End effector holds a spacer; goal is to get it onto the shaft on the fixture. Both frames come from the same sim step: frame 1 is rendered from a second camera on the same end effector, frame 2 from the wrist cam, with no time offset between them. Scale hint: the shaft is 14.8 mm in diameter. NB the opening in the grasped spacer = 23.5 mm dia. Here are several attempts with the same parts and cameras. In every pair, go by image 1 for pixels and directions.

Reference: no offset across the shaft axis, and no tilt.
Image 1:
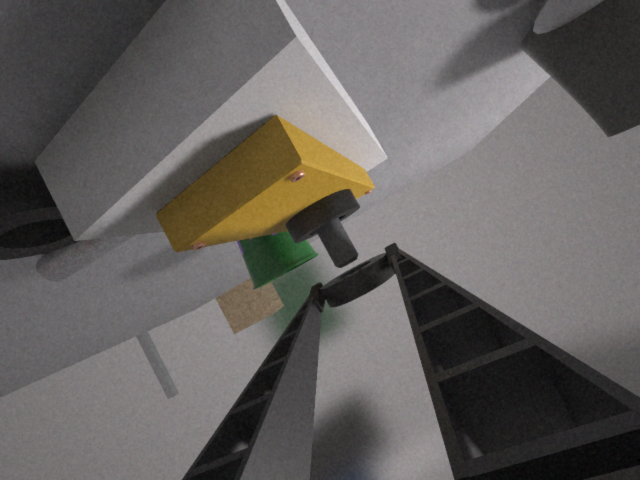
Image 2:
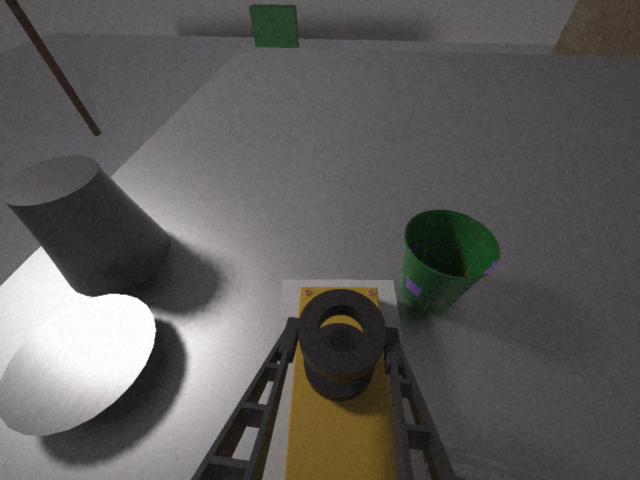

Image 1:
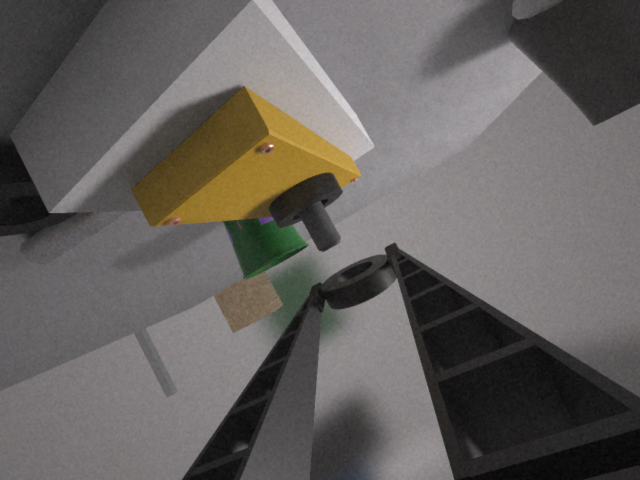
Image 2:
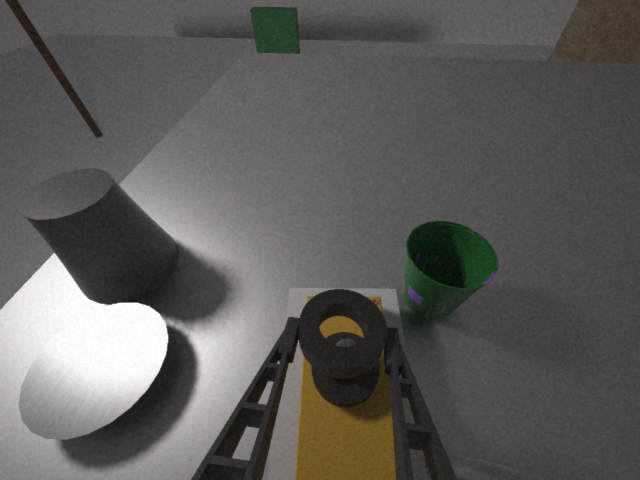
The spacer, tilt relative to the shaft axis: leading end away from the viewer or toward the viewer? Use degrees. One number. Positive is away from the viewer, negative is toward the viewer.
-8.5

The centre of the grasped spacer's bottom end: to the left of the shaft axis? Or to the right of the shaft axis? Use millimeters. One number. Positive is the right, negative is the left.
+4

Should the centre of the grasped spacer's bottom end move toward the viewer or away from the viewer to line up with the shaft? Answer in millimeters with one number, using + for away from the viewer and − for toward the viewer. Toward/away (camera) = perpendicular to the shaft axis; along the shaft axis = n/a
+1
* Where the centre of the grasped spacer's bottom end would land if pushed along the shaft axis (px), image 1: (338, 243)

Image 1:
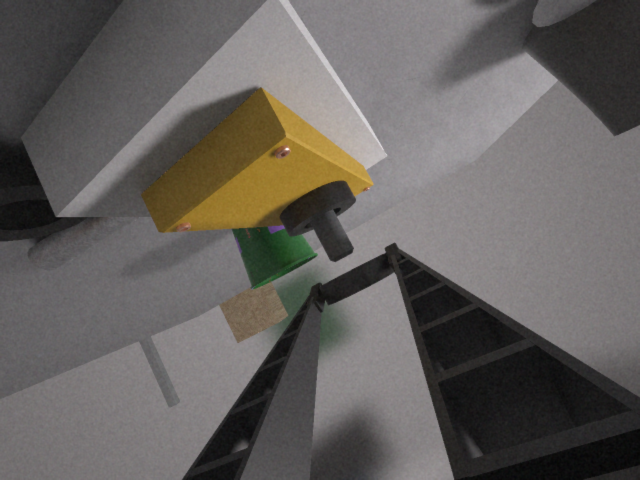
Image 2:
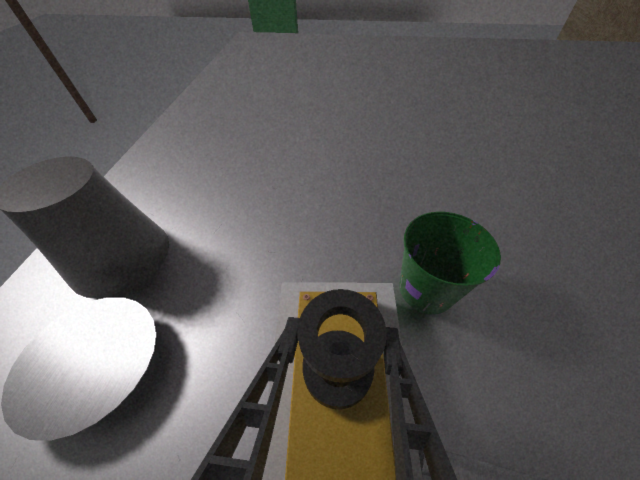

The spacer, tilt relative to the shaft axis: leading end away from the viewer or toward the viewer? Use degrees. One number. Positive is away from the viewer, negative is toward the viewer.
+3.1

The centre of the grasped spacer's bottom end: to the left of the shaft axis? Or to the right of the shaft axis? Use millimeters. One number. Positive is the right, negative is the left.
+1

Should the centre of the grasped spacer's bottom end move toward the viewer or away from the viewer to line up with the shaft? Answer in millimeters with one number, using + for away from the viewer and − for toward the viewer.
-5
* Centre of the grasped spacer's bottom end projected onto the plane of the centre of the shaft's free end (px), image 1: (345, 256)

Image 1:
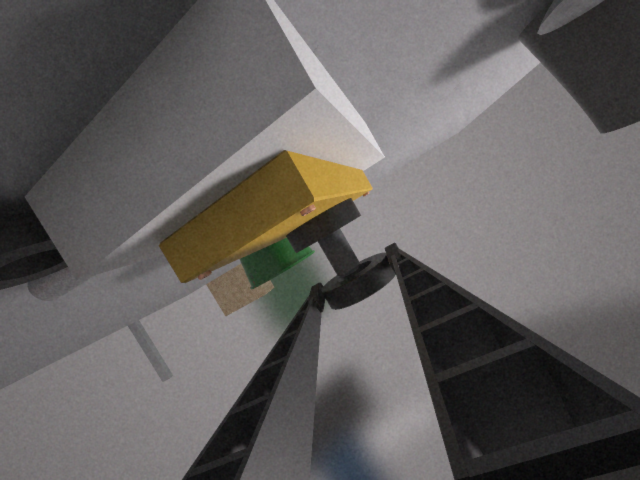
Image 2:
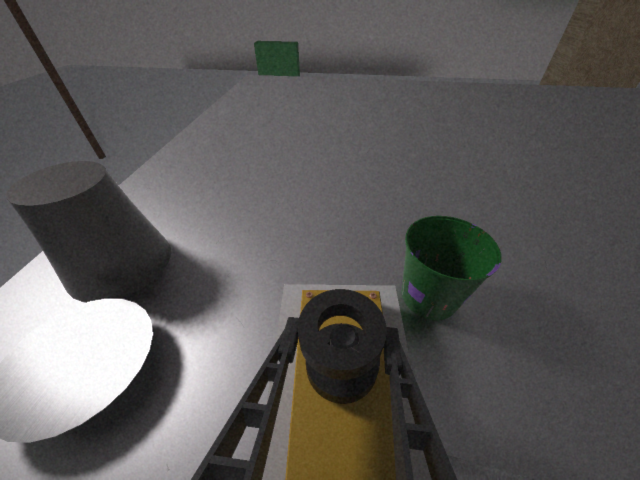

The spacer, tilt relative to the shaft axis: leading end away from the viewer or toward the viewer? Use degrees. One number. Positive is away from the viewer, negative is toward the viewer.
+0.1

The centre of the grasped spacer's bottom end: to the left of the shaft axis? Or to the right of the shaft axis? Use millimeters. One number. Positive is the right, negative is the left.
+2

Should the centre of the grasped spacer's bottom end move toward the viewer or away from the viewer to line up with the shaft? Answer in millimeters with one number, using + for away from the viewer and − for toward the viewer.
+1
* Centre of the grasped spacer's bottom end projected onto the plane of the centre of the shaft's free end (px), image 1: (352, 271)

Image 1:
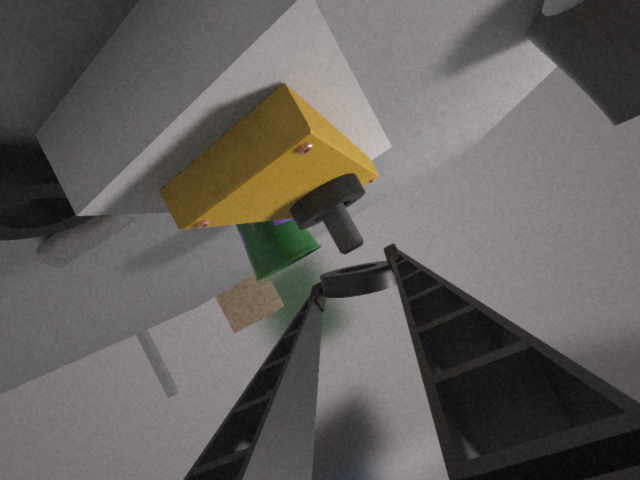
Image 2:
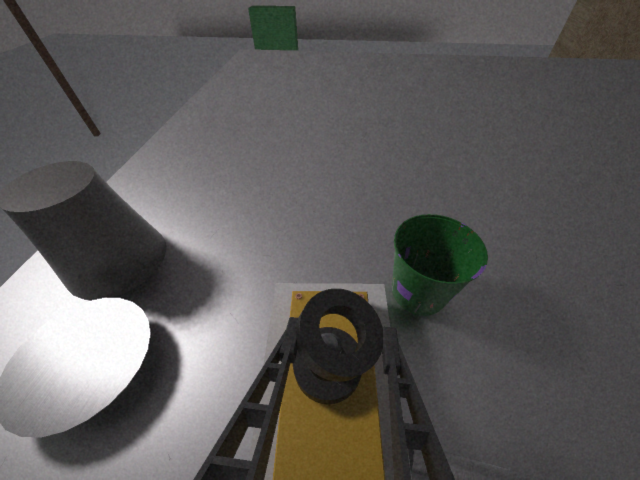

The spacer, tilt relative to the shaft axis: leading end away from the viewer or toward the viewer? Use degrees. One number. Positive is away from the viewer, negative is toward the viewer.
-1.2

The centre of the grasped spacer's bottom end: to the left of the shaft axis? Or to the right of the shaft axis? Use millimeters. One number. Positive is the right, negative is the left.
-4

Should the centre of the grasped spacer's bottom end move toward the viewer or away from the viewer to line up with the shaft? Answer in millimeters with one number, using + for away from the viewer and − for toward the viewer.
-2
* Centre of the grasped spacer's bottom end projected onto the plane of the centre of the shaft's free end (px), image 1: (348, 253)

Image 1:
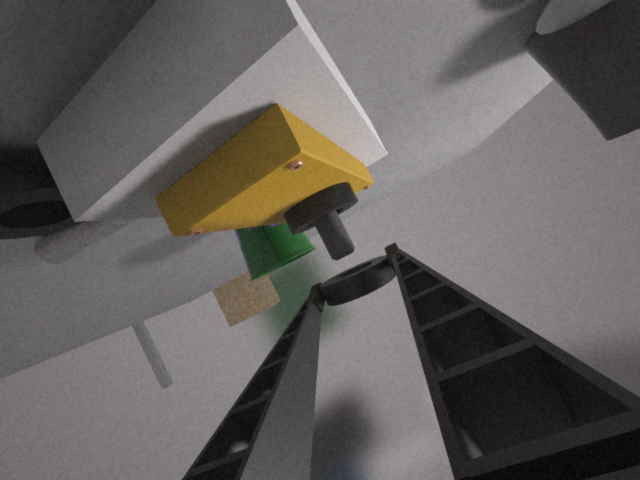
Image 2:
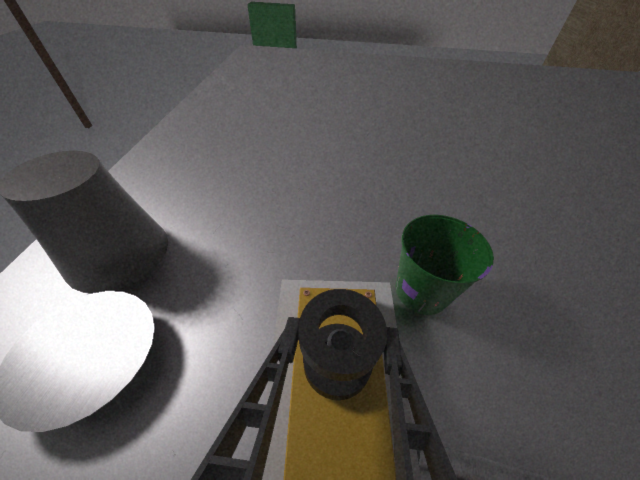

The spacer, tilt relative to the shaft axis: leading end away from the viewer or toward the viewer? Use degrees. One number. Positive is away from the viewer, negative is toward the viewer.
-0.7

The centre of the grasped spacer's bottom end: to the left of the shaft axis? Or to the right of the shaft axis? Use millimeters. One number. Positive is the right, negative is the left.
0

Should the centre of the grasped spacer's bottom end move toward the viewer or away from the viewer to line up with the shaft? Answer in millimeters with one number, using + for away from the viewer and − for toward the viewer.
+2
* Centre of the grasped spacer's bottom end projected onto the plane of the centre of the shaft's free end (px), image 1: (345, 256)
